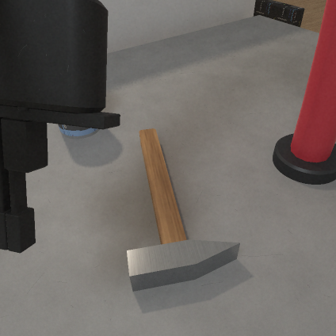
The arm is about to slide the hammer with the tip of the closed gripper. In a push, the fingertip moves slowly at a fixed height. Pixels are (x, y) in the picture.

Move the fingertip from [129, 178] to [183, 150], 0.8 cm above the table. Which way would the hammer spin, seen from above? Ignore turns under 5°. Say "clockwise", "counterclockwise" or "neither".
clockwise
